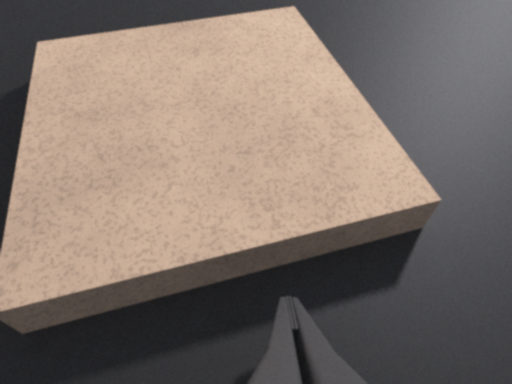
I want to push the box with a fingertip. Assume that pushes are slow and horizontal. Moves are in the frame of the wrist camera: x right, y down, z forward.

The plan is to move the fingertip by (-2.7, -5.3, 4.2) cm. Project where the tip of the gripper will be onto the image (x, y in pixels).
(222, 166)

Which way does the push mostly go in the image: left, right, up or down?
up

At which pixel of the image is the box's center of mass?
(199, 120)

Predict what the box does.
It slides along with almost no turn.
